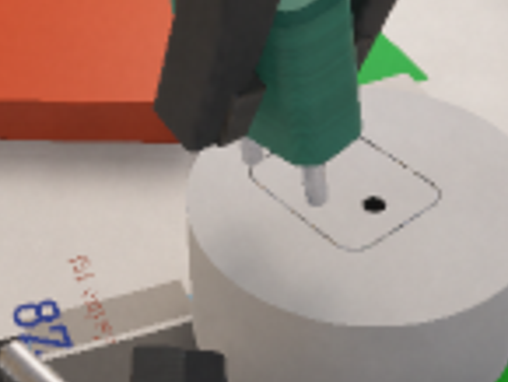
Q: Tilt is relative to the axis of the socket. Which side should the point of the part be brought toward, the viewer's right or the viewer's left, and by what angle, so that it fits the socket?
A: The viewer's left, 8°

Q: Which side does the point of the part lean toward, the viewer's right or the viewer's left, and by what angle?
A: The viewer's right, 8°

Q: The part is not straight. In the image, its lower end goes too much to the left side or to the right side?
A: right

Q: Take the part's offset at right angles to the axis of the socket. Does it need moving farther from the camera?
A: Yes.

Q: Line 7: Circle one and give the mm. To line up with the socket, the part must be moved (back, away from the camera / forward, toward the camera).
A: Back, away from the camera, 12 mm

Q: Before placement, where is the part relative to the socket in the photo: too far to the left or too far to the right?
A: It's too far to the left.
